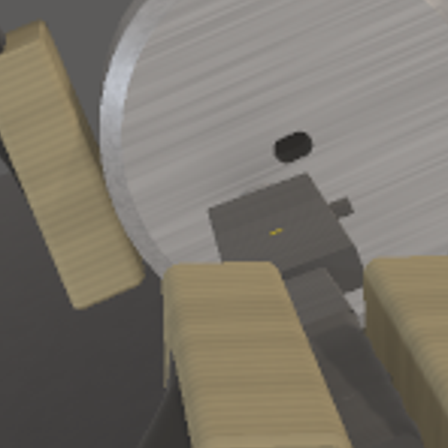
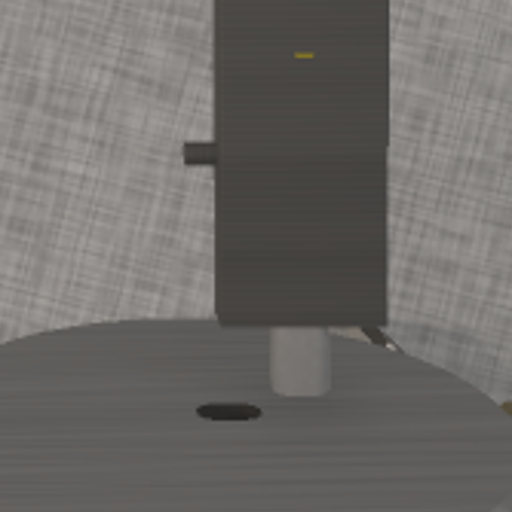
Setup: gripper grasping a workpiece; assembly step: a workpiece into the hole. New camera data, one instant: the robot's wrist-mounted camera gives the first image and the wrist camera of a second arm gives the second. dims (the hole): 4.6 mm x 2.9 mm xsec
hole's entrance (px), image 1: (293, 147)
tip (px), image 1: (258, 196)
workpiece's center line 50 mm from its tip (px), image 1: (318, 329)
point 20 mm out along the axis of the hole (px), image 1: (319, 190)
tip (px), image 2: (299, 389)
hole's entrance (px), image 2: (229, 411)
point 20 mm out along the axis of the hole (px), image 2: (225, 130)
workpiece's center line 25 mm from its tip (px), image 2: (299, 50)
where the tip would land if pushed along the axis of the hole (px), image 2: (299, 391)
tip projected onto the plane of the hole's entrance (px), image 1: (258, 195)

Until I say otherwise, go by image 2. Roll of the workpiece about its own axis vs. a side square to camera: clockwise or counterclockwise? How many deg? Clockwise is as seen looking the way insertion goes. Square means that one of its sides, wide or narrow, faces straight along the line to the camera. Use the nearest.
counterclockwise, 11°

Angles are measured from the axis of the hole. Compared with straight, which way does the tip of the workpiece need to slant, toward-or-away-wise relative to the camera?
Toward the camera

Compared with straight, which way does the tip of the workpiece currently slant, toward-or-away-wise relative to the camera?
Away from the camera

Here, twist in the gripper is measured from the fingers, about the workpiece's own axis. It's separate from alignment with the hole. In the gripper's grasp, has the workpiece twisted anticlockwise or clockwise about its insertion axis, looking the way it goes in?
Anticlockwise

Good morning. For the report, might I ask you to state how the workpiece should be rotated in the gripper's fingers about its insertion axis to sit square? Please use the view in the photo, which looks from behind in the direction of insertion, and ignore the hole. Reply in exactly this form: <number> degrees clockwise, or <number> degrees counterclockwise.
18 degrees clockwise

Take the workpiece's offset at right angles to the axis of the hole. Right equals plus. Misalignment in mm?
5.0 mm

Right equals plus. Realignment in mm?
-5.0 mm

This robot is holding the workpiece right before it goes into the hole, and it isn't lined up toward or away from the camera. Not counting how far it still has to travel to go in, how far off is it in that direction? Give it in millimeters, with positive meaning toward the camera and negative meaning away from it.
-4.6 mm

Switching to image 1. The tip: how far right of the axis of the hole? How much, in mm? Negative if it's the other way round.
-4.0
